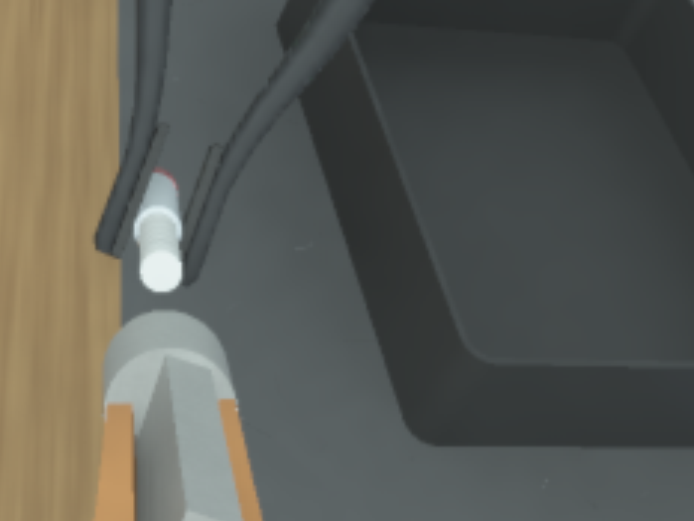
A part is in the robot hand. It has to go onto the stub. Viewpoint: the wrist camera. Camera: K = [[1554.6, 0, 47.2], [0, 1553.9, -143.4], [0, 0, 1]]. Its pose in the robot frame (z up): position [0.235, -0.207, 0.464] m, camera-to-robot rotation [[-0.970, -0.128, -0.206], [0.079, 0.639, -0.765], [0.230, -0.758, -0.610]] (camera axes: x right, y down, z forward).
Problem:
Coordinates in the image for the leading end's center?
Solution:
x=165, y=371
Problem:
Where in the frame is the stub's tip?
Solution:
x=161, y=271
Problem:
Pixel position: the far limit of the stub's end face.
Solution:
x=162, y=292
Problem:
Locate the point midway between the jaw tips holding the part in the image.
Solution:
x=172, y=428
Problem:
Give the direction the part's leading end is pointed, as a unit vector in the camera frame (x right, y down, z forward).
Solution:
[0.03, -0.03, 1.00]
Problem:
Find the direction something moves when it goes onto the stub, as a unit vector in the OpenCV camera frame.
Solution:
[0.05, -0.04, 1.00]
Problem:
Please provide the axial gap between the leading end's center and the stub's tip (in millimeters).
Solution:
47.4 mm
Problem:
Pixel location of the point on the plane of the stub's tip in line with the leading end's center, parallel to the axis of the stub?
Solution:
x=157, y=263
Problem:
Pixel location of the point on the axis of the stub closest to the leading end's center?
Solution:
x=170, y=381
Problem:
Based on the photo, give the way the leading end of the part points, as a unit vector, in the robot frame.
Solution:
[-0.23, -0.78, -0.58]
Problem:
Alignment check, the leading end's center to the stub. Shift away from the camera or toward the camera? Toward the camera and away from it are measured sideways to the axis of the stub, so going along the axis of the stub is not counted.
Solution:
Away
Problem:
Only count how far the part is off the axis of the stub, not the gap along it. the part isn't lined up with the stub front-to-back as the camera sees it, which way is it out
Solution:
forward, toward the camera
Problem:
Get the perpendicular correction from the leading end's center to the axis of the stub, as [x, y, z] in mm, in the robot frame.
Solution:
[-0.8, 0.9, -0.8]
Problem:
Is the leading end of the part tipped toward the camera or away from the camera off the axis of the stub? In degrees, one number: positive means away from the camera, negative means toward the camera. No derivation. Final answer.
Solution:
0
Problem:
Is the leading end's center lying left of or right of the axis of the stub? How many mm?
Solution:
Left, 0.6 mm
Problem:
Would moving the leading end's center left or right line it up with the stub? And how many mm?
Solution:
Right, 0.6 mm
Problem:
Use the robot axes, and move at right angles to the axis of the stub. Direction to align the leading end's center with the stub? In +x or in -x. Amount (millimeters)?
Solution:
-x, 0.8 mm
